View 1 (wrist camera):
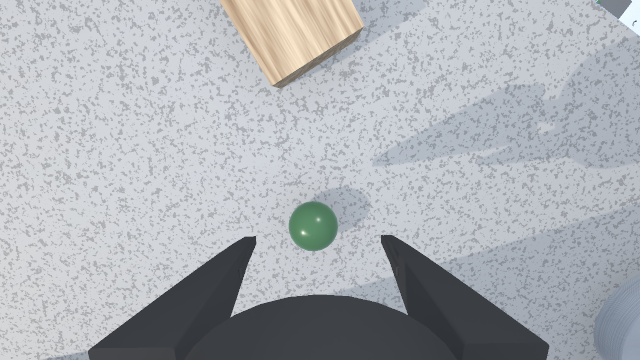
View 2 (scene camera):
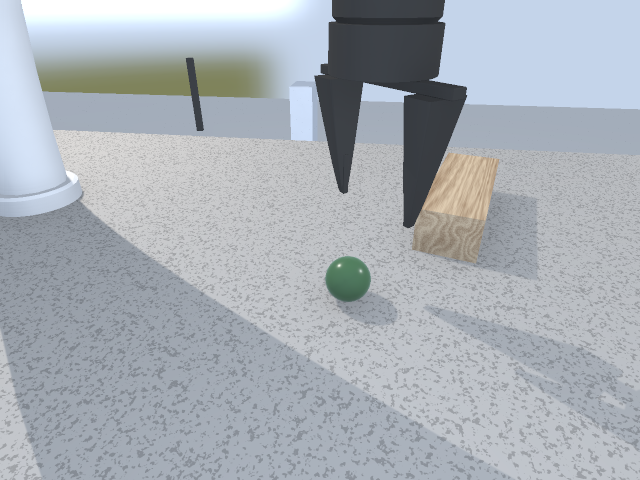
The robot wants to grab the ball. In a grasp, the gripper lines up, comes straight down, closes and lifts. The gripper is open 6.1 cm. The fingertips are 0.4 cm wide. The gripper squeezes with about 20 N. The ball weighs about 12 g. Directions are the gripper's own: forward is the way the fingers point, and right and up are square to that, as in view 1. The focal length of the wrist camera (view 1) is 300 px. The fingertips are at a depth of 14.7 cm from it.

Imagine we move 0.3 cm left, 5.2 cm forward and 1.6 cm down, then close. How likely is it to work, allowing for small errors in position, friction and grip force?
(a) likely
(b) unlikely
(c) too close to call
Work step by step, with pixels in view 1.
Open fingertips: [268, 226] and [359, 225]
Their height above the table: 1.9 cm
Way in: clear.
The fingers overlap it by 1.4 cm from their tips.
Width at the pads: 3.2 cm
Once gripped, the pads press on it about 10° from head-on.
Weight: about 12 g
Center of mass: [313, 225], 0.2 cm horizontally from the middle of where it's gripped
The pads can hold that.
Answer: a
